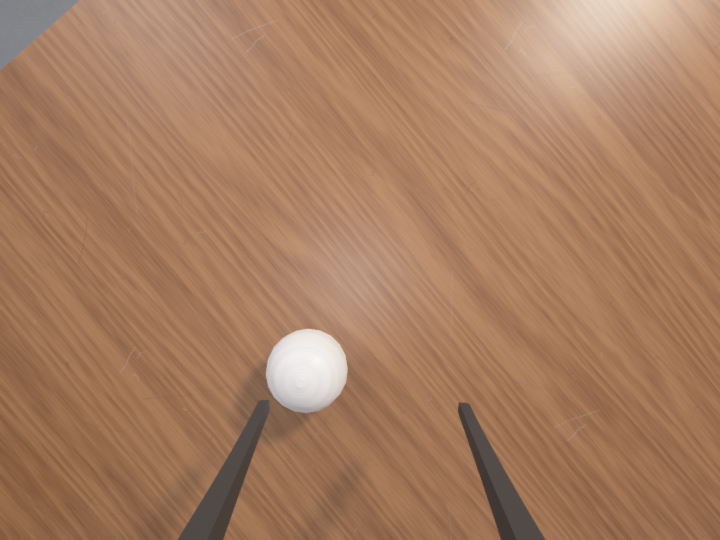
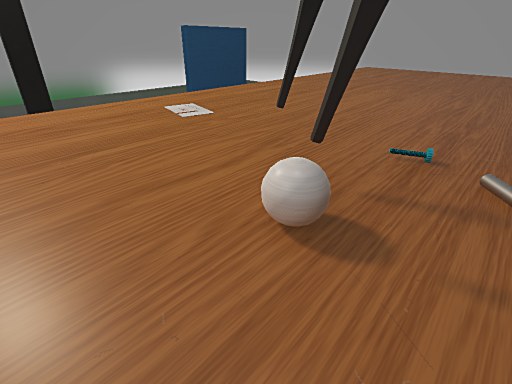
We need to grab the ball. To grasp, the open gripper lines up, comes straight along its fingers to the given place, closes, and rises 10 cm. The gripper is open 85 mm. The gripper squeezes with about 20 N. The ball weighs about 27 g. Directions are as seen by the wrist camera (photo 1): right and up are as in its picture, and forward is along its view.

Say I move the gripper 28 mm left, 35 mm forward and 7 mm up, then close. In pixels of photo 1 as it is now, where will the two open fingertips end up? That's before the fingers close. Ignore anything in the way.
[233, 368] and [389, 370]

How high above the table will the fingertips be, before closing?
24 mm

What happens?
It's held firmly, and lifts cleanly.

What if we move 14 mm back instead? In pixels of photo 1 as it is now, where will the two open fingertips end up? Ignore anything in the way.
[261, 416] and [467, 419]

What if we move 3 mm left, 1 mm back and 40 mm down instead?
[261, 493] and [451, 497]
